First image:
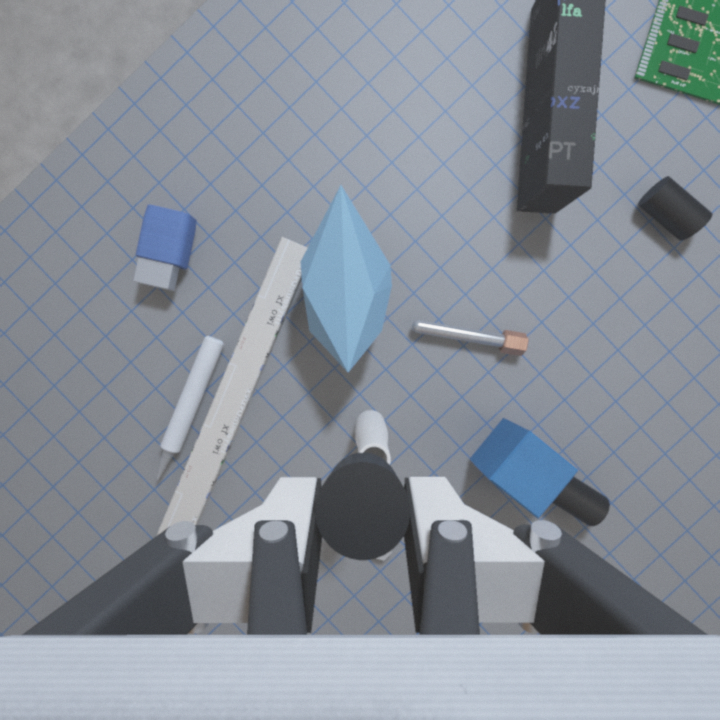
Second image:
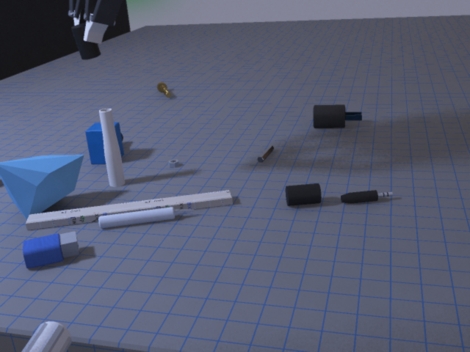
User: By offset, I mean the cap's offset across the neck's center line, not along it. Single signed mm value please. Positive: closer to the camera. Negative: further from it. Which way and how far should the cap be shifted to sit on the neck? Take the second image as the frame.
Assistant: -5.4
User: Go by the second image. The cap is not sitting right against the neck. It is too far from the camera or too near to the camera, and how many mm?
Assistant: Too near to the camera, by 5.4 mm.
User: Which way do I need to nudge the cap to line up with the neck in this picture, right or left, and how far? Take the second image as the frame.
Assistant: Right, 4.3 mm
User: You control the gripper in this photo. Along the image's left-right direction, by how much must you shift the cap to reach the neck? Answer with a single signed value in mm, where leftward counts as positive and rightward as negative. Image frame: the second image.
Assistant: -4.3 mm
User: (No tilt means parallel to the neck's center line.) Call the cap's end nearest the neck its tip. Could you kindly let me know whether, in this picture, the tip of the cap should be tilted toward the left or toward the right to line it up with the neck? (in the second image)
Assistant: The tip should be tilted toward the left.
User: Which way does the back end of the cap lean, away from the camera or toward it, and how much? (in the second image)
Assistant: Toward the camera, 3 degrees.
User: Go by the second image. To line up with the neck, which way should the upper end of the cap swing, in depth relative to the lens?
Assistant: Away from the lens
